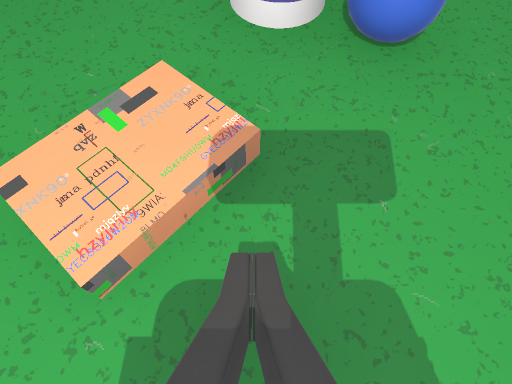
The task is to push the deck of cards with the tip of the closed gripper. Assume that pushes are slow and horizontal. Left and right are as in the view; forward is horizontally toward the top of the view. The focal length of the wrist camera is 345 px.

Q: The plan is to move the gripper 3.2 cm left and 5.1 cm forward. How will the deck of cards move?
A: It slides, and turns counterclockwise by about 25° (seen from above).
